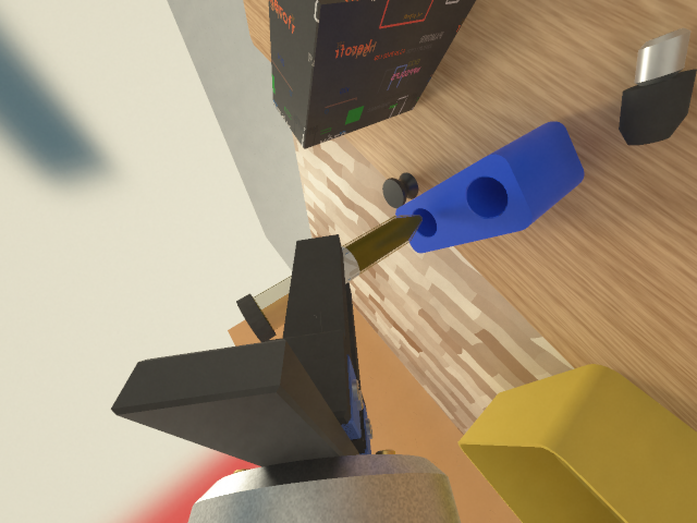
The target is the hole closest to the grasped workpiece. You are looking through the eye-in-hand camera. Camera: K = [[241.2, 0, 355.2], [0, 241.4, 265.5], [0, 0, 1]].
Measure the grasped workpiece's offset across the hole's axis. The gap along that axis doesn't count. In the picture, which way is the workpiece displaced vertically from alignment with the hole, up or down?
Up

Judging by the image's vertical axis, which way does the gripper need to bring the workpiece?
Down

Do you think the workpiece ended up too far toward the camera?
Yes

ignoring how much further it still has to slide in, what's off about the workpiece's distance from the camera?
it's too close
